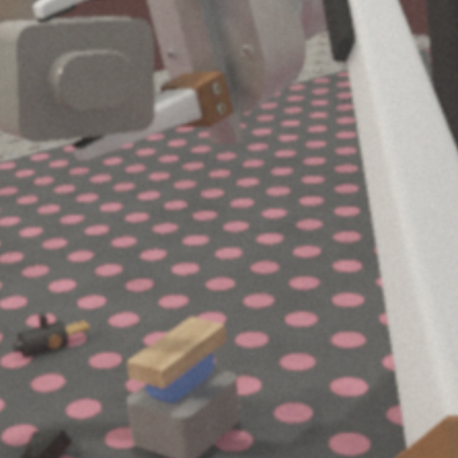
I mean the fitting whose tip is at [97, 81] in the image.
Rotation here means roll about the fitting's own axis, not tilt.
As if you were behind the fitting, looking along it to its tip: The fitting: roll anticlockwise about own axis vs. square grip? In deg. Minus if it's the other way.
15.2
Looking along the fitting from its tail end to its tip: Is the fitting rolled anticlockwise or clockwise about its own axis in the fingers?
Anticlockwise
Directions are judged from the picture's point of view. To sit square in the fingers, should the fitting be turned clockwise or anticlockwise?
Anticlockwise
